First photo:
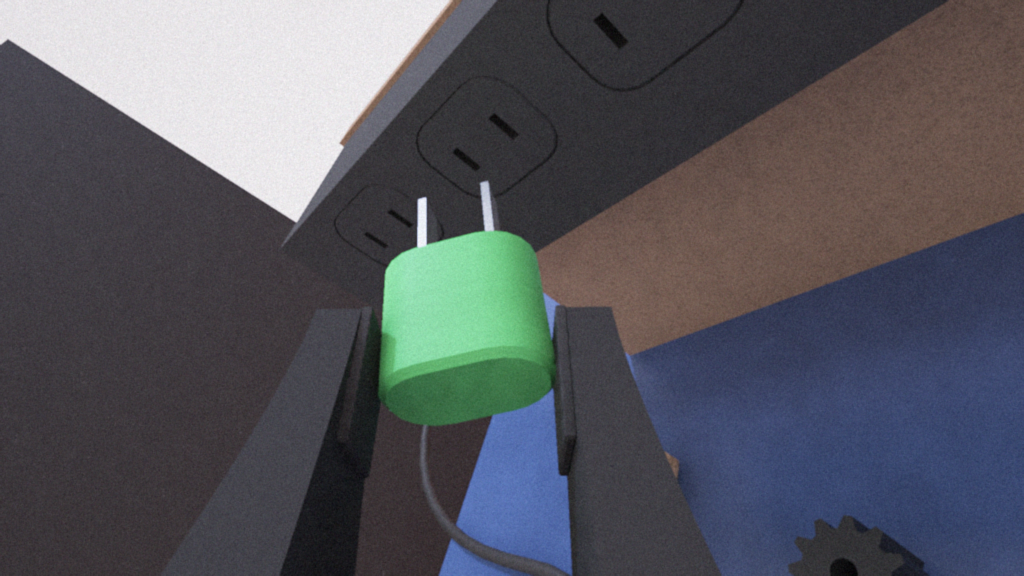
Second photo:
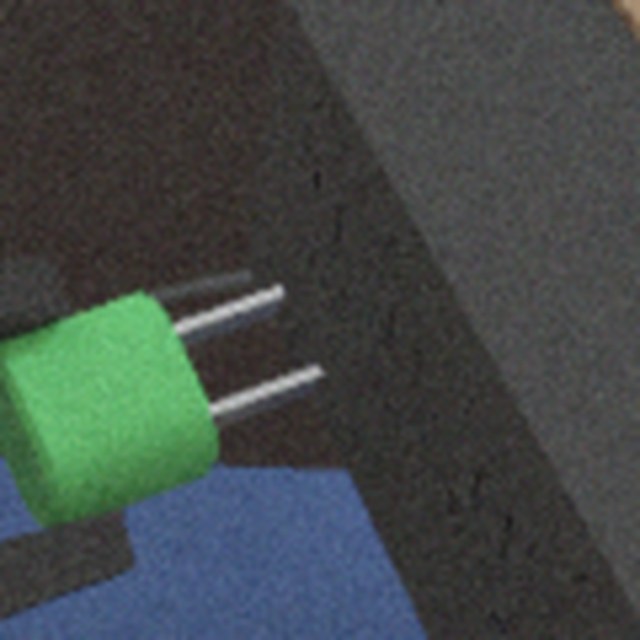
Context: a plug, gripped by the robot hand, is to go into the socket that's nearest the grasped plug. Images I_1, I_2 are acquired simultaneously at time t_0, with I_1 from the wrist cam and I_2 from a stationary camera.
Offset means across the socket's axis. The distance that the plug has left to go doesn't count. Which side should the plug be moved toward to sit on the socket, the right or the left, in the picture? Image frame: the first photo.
right
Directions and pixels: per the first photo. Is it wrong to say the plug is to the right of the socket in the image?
Yes
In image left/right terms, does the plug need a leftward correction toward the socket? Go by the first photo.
No
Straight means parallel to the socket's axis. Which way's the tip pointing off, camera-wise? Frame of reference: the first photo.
Away from the camera.
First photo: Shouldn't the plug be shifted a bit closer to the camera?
Yes
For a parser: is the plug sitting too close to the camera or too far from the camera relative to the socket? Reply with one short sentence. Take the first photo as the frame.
It is too far from the camera.
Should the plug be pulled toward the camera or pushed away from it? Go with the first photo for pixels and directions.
pulled
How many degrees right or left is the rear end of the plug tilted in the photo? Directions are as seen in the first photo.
15° right.
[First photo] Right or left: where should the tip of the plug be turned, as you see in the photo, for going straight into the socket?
right
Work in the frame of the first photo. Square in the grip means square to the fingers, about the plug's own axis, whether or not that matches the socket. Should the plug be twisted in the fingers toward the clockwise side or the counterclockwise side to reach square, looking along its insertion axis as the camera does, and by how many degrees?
the clockwise side, 14 degrees
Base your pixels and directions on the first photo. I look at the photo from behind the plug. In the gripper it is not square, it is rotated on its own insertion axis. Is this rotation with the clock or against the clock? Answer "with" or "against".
against
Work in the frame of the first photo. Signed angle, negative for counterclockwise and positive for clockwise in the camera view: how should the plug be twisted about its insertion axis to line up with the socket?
-35°
